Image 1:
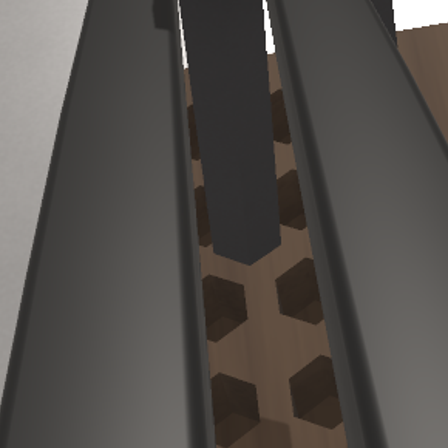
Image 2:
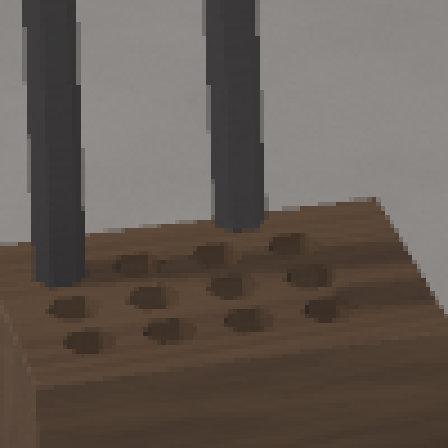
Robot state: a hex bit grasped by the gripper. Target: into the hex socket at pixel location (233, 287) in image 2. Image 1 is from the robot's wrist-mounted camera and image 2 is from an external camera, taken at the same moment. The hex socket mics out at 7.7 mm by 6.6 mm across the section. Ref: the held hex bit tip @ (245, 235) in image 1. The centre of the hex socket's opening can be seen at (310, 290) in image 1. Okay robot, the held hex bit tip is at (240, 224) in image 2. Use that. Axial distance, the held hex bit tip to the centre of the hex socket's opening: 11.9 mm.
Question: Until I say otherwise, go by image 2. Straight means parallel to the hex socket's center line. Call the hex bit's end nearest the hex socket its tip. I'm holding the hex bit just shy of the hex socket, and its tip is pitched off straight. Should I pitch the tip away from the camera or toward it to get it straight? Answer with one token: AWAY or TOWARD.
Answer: AWAY
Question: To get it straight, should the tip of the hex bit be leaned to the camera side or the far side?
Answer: Lean it 5° to the far side.
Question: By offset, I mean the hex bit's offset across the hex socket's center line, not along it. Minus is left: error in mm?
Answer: 1.1 mm
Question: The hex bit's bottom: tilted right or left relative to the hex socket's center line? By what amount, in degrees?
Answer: 1 degree right
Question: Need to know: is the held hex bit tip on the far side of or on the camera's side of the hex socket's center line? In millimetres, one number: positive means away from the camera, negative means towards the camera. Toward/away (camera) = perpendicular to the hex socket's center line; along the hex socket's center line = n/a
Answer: -4.6
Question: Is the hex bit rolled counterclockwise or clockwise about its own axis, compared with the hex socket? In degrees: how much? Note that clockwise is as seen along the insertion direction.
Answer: 0 degrees
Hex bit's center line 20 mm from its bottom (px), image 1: (231, 101)
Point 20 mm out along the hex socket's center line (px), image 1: (285, 176)
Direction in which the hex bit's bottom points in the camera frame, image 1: [0.03, 0.67, 0.74]
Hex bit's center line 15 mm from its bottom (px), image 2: (235, 119)
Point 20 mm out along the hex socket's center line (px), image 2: (230, 154)
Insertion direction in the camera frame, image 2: [-0.03, 0.90, 0.43]
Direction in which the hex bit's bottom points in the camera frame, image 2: [0.00, 0.94, 0.35]
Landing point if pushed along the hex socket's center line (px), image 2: (241, 303)
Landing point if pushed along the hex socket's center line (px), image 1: (263, 299)
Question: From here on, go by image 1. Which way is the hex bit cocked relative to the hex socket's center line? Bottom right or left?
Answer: Left
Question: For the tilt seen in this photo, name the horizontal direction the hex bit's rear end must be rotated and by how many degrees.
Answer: Left, 5°
